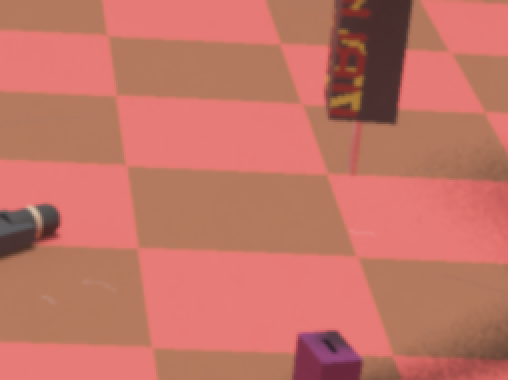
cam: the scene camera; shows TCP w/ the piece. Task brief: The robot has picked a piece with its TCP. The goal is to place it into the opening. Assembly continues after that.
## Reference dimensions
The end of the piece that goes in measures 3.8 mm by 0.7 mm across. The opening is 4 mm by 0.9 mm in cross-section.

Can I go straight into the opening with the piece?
Not yet. Twist the piece 18 degrees counterclockwise, as seen from its top. Then slide it straight in.
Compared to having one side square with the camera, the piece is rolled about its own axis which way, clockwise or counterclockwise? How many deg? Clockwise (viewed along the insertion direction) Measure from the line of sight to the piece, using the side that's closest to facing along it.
Unclear from this view: somewhere between 16 degrees clockwise and 14 degrees counterclockwise. I'd look again from closer, or from another side.
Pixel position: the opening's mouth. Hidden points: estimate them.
(330, 346)
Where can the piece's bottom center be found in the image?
(351, 170)
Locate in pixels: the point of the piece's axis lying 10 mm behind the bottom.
(362, 88)
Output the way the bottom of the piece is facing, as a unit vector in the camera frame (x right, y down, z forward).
[-0.07, 0.86, 0.50]
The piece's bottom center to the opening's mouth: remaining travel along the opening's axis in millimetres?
23 mm
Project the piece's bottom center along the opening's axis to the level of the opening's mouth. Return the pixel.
(330, 346)
